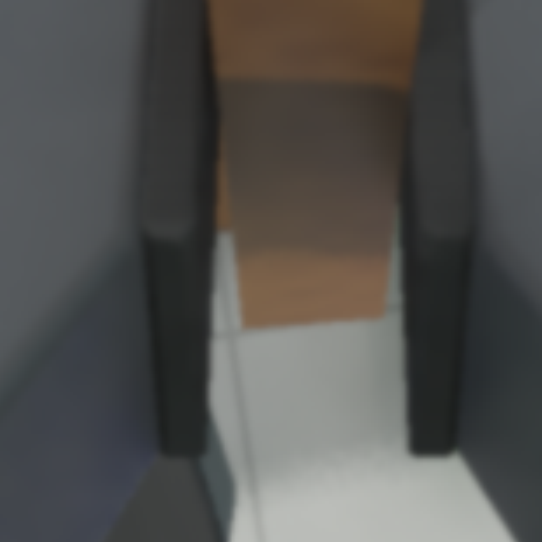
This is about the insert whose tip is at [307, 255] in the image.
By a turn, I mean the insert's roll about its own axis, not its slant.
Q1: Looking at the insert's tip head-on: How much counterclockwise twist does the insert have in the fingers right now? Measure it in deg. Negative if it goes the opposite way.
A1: -5
